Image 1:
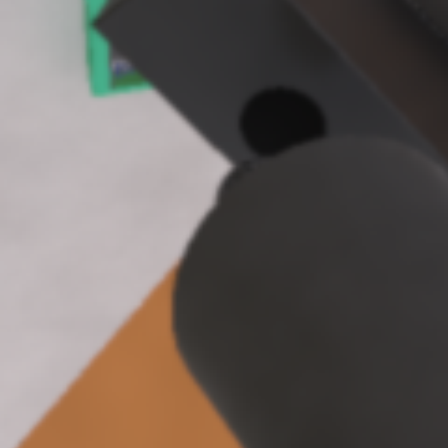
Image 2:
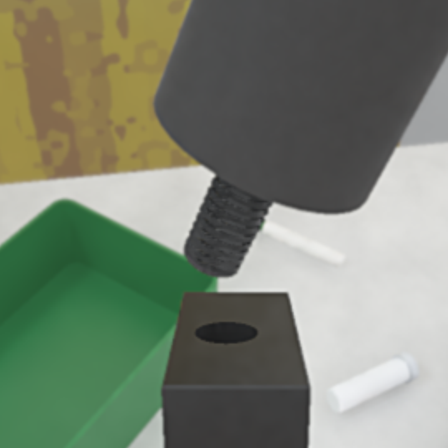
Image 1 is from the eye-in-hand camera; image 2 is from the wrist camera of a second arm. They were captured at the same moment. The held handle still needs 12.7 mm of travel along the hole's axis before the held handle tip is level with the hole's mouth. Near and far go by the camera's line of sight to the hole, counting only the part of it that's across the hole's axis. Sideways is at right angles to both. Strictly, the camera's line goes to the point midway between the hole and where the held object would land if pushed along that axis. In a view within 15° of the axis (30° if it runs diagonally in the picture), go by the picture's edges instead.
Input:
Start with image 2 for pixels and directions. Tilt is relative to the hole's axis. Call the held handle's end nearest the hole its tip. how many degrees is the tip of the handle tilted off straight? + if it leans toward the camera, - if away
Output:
-20°
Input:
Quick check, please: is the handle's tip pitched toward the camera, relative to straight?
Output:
No
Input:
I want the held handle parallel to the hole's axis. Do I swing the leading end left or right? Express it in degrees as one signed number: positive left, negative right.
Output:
-22
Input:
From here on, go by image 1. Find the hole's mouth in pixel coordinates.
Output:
(283, 126)
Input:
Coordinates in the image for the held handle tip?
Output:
(255, 193)
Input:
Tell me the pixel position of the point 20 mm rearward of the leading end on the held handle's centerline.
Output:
(322, 274)
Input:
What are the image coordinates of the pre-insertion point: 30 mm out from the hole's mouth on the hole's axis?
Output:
(240, 256)
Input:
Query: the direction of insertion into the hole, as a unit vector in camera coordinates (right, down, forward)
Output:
[-0.01, -0.46, 0.89]
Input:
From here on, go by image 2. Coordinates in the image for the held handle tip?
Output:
(210, 259)
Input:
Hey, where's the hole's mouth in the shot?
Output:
(226, 332)
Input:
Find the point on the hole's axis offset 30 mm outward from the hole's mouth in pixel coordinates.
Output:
(225, 148)
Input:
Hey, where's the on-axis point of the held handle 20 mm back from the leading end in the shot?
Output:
(260, 152)
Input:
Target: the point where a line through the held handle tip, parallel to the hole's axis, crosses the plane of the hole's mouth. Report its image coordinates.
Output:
(211, 333)
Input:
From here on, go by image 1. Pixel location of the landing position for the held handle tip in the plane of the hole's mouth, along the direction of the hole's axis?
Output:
(272, 141)
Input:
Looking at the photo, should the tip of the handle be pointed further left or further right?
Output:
It should be pointed further right.
